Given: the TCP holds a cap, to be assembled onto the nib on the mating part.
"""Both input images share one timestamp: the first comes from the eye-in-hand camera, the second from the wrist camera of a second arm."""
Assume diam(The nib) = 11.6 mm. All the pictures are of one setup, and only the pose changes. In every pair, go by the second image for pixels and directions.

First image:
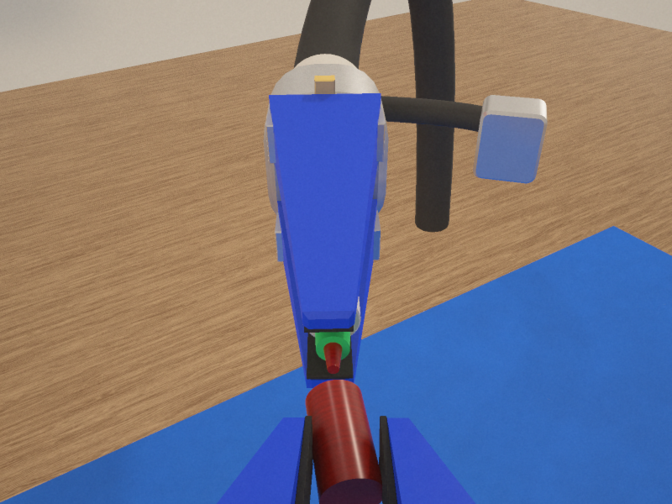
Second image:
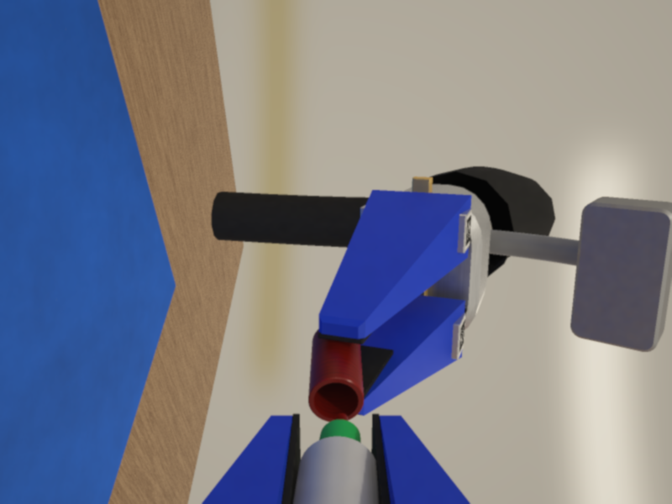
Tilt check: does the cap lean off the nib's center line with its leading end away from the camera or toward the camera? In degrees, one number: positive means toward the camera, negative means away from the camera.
-7
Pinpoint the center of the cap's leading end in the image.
(336, 401)
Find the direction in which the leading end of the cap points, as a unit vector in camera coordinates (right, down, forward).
[0.00, 0.40, -0.92]

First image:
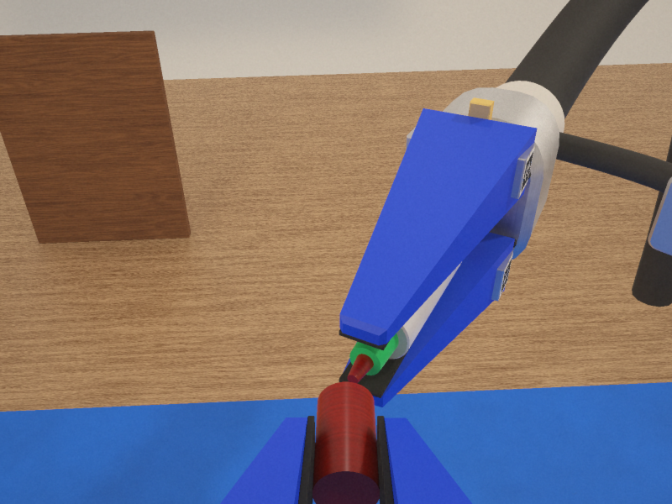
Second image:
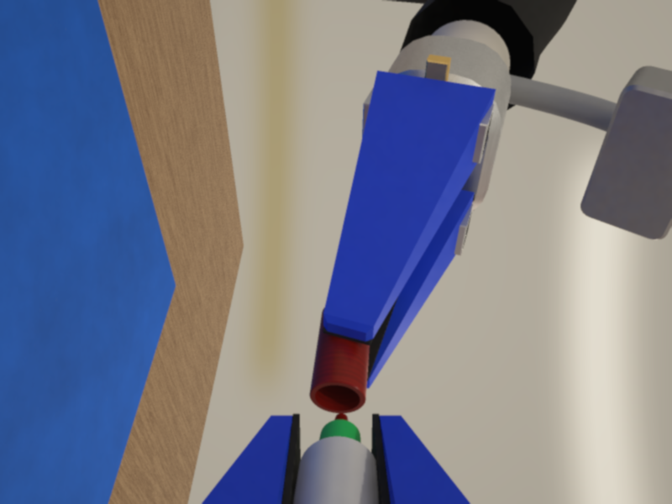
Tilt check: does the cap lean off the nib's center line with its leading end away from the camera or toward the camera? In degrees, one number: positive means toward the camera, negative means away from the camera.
-27
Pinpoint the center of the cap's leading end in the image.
(337, 398)
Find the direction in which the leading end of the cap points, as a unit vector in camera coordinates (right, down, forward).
[-0.10, 0.68, -0.73]

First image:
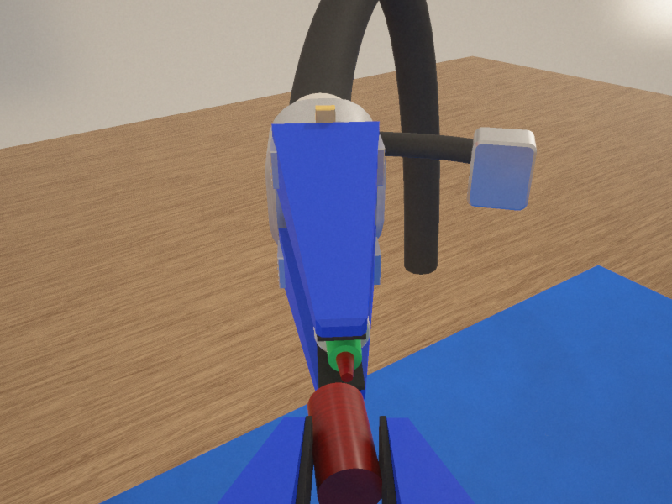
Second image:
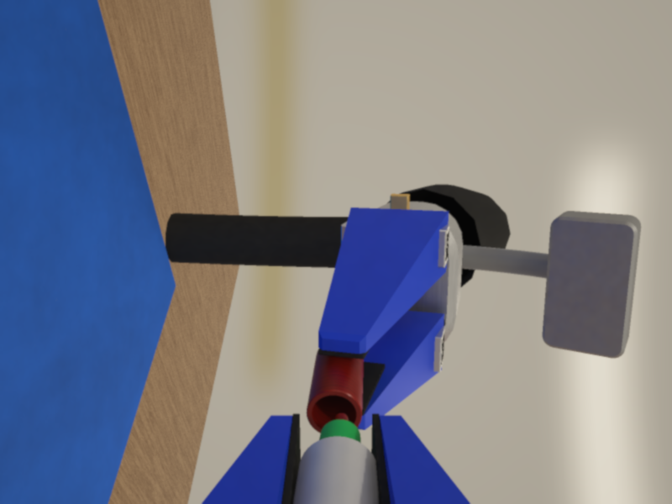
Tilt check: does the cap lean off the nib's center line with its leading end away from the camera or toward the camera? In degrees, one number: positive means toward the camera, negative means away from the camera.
-4
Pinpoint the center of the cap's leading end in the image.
(334, 414)
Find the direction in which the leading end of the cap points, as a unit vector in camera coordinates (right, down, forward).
[-0.06, 0.34, -0.94]

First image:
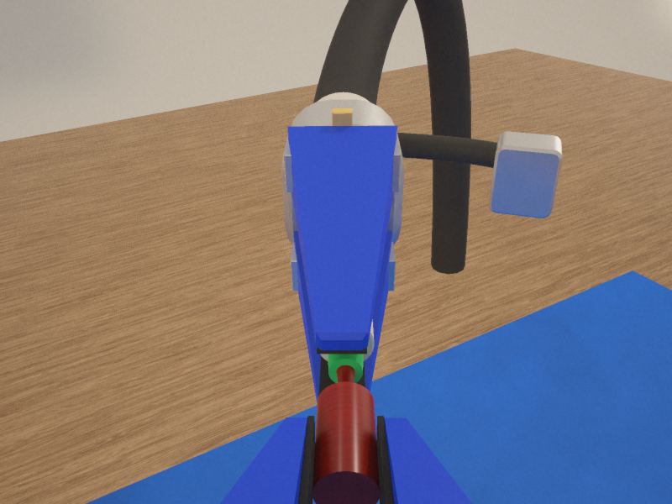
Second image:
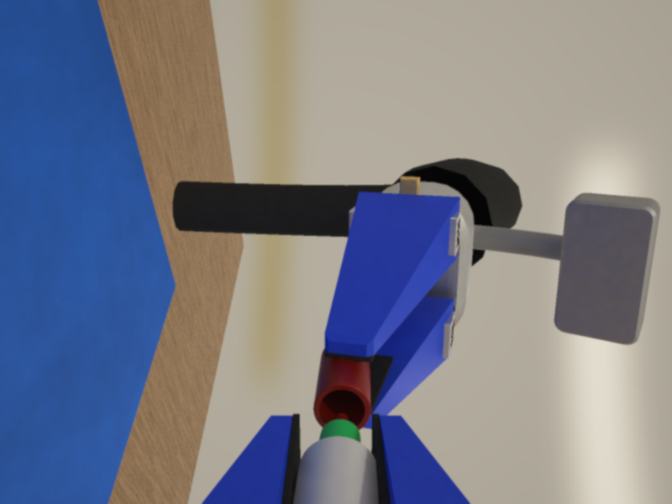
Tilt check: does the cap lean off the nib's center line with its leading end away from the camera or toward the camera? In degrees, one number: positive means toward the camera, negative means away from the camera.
0
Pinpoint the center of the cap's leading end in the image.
(342, 410)
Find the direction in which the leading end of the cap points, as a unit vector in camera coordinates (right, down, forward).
[-0.04, 0.28, -0.96]

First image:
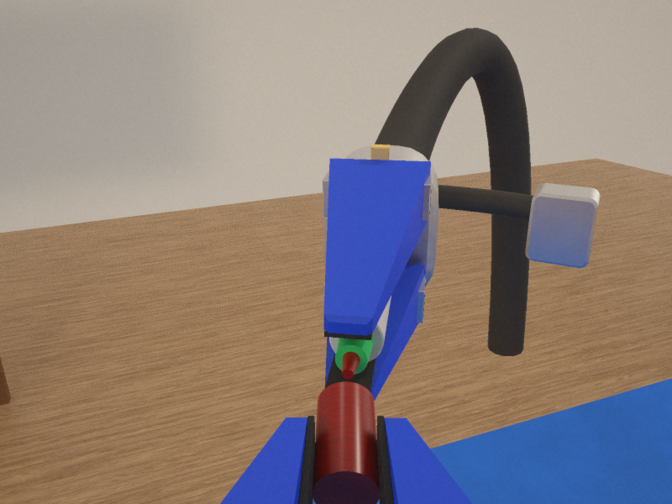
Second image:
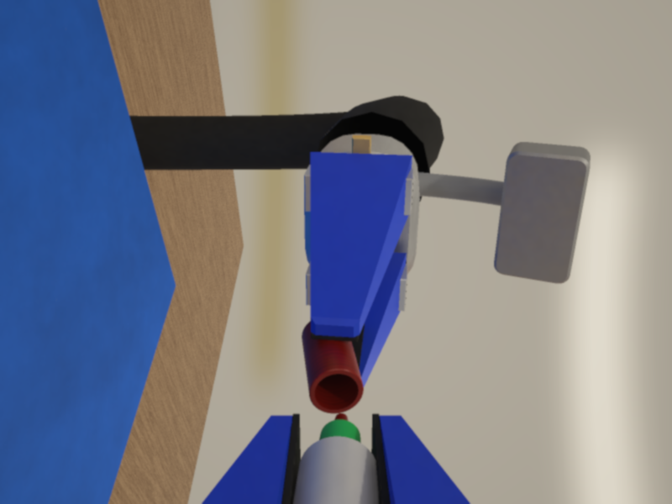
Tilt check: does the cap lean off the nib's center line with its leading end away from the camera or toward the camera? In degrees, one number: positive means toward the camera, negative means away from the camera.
-8
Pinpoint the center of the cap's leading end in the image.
(336, 392)
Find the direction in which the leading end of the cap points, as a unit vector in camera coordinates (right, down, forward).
[0.12, 0.41, -0.90]

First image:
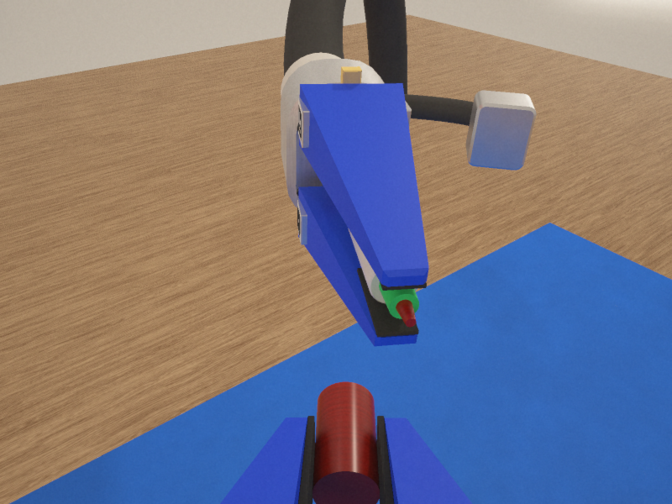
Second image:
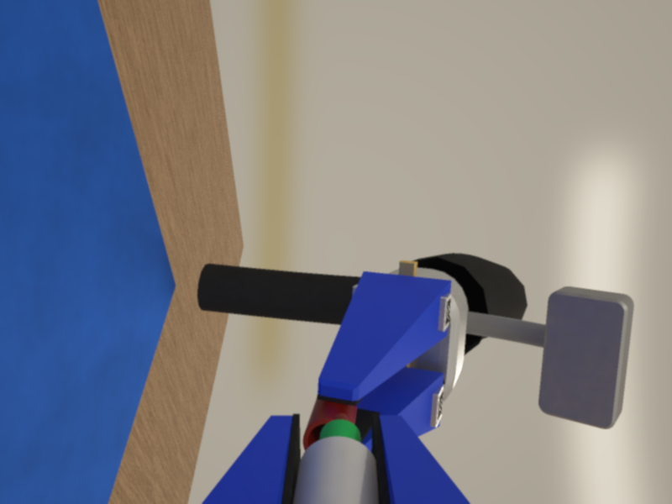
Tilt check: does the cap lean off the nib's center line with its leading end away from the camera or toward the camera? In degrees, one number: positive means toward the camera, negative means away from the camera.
+9
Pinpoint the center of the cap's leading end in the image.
(326, 442)
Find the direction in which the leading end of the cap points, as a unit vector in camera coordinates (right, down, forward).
[-0.09, 0.11, -0.99]
